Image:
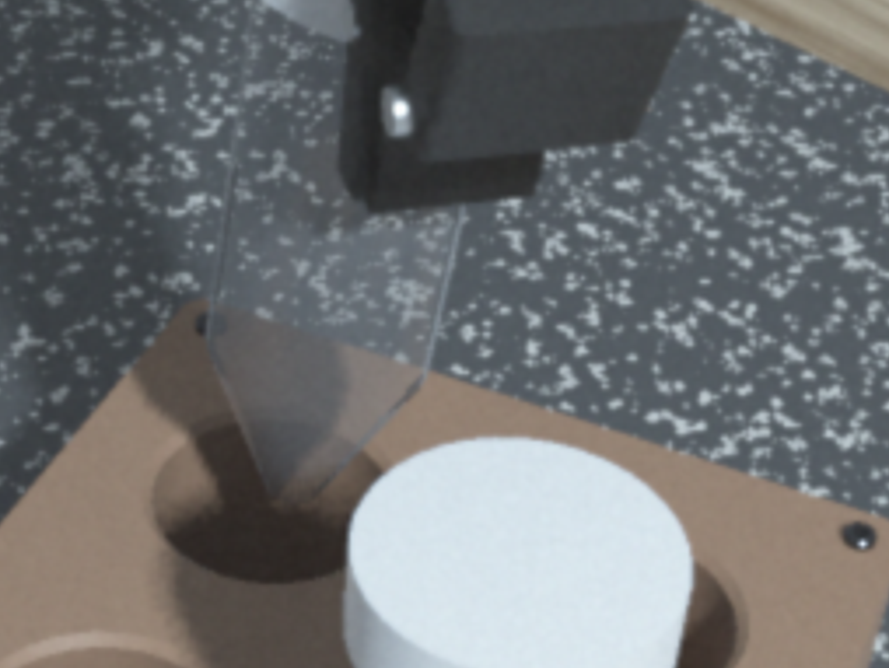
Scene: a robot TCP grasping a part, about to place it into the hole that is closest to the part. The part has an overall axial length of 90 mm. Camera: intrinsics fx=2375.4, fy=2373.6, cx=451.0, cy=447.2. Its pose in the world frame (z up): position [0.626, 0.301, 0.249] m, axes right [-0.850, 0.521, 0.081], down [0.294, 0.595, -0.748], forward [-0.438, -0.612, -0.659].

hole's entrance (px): (273,491)
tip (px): (292,485)
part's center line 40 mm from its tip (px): (336,247)
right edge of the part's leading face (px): (319,488)
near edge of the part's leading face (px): (291,504)
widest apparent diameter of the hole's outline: 242 px
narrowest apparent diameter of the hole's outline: 163 px
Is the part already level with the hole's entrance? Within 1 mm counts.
yes
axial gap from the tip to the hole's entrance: 0.5 mm
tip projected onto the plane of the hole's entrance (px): (292,488)
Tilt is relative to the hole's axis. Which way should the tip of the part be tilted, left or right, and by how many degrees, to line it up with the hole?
Right, 5.3 degrees
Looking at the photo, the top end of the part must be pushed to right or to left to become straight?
left
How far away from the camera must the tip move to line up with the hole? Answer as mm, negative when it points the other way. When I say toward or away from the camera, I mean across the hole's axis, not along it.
-0.8
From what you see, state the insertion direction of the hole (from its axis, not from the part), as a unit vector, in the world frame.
[0.00, 0.00, -1.00]
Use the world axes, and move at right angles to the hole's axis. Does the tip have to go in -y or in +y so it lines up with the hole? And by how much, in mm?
-y, 0.5 mm
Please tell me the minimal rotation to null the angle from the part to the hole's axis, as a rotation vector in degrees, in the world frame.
[5, 3, 0]
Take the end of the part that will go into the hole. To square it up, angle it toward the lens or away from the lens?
Toward the lens
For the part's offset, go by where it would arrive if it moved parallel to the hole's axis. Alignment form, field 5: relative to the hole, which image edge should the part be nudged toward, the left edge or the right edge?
Left edge
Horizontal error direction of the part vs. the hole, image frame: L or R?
R
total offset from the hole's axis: 2.6 mm
